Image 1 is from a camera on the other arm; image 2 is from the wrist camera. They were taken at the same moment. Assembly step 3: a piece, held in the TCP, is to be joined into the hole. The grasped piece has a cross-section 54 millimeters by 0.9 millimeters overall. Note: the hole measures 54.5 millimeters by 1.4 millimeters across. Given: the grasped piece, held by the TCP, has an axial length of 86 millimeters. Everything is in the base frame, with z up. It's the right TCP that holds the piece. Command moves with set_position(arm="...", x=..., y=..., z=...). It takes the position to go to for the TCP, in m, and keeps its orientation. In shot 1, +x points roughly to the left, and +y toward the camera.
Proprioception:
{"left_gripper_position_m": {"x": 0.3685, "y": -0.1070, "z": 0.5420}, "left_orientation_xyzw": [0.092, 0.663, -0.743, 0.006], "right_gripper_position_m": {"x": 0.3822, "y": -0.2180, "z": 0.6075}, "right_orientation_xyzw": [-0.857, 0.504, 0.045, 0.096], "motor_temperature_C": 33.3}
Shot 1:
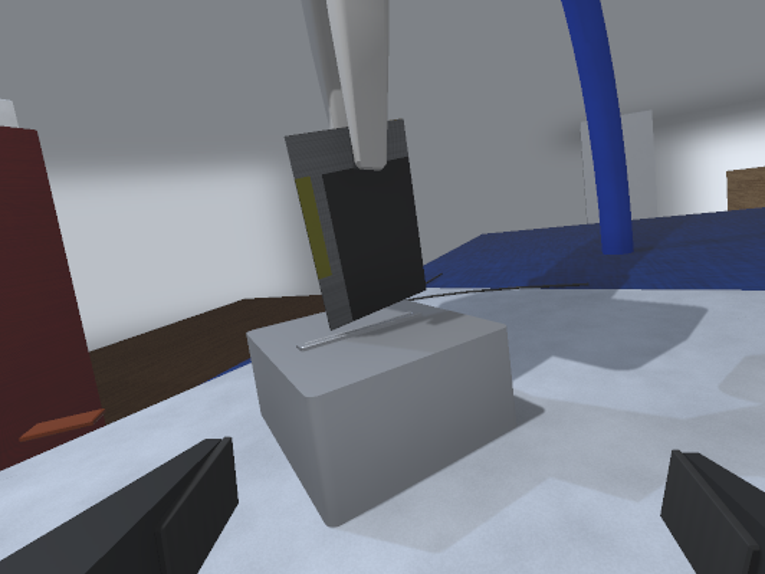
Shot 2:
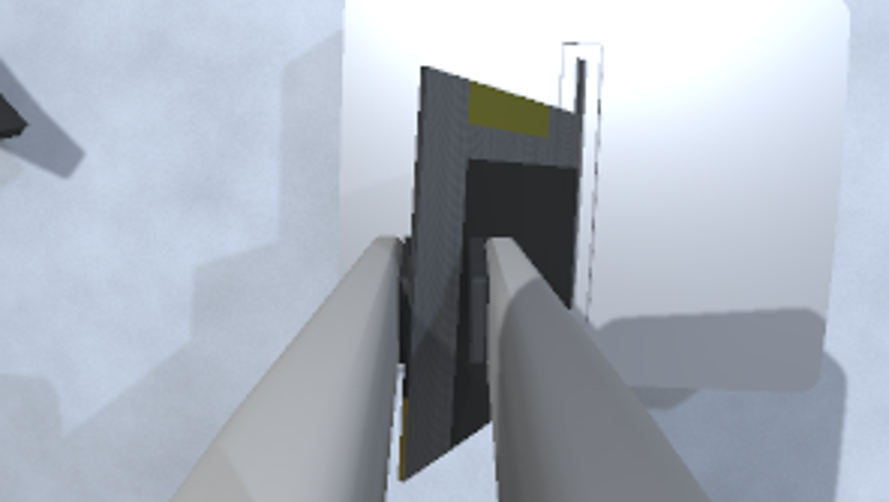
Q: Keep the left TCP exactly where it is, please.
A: set_position(arm="left", x=0.3685, y=-0.1070, z=0.5420)
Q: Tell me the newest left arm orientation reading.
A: [0.092, 0.663, -0.743, 0.006]
